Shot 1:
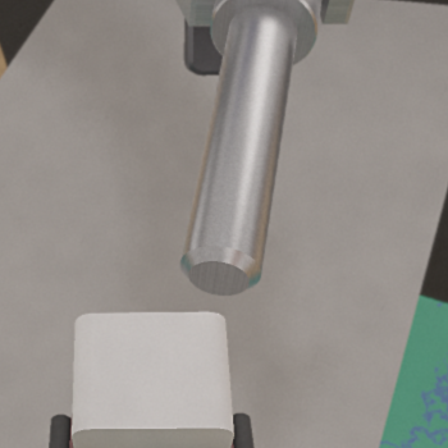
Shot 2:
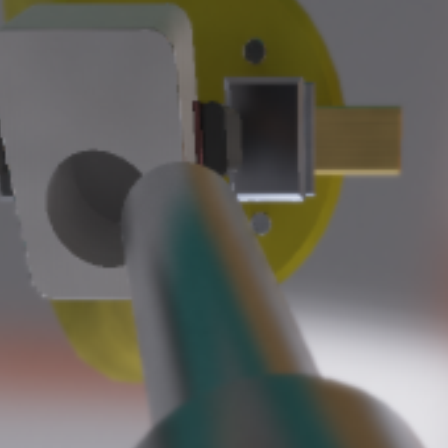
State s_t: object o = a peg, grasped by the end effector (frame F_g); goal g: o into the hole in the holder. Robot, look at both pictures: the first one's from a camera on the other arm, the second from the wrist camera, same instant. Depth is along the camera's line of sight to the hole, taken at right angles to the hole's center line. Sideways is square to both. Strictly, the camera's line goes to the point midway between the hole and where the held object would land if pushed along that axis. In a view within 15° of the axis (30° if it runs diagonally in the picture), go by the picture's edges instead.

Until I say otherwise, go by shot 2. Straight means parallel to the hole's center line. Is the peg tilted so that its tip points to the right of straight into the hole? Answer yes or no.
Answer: no
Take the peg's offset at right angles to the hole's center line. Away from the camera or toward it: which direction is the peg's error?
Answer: Toward the camera.
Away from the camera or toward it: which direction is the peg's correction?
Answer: Away from the camera.
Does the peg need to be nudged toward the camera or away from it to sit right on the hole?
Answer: Away from it
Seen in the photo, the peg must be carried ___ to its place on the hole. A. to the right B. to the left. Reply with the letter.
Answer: B
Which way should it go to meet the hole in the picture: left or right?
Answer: Left
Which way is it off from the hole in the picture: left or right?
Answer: Right
